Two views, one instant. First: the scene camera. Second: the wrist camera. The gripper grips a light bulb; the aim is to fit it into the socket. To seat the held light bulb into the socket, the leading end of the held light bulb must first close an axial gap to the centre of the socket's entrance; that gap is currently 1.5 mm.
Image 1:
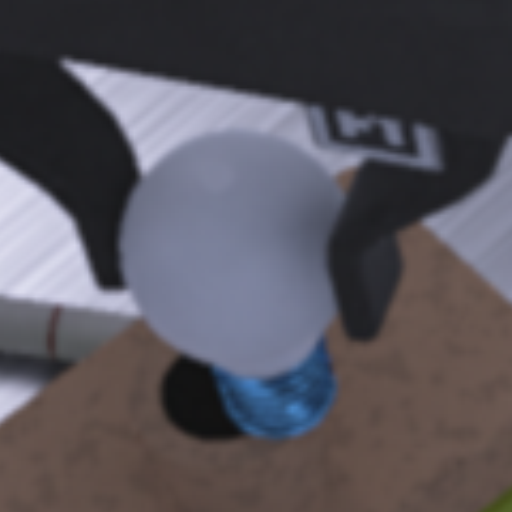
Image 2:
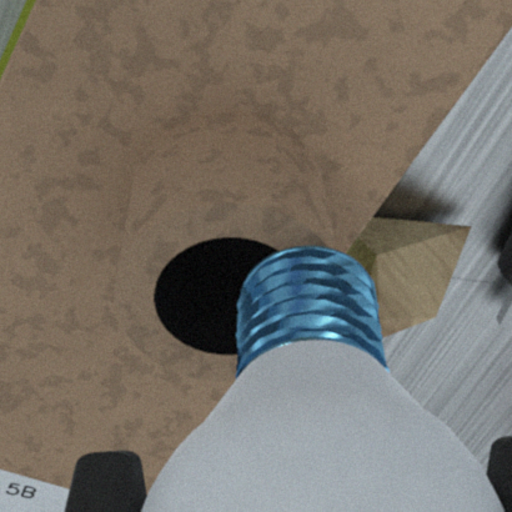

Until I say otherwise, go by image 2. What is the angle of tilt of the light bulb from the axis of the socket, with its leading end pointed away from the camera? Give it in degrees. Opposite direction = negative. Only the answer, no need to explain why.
-1

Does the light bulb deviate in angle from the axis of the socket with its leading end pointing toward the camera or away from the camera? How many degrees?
1° toward

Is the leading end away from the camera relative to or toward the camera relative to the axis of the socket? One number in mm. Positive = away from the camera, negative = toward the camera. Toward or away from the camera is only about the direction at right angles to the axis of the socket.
-0.5

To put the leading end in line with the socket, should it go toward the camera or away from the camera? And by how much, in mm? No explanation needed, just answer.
0.5 mm away

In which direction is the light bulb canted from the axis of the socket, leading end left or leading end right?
Right

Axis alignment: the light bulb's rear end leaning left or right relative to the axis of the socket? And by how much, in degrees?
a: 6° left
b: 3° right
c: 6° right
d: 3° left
d
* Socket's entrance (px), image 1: [221, 389]
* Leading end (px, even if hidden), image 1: [281, 393]
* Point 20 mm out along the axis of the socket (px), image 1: [203, 312]
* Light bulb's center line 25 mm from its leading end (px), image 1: [253, 296]
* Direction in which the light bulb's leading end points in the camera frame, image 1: [0.13, 0.52, 0.84]
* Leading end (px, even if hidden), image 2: [307, 296]
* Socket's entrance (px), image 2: [230, 298]
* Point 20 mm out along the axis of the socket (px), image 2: [231, 419]
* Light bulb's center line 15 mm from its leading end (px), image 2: [312, 386]
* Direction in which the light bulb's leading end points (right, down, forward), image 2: [-0.06, -0.56, 0.83]
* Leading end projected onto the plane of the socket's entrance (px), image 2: [306, 289]
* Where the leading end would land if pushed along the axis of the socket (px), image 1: [282, 399]
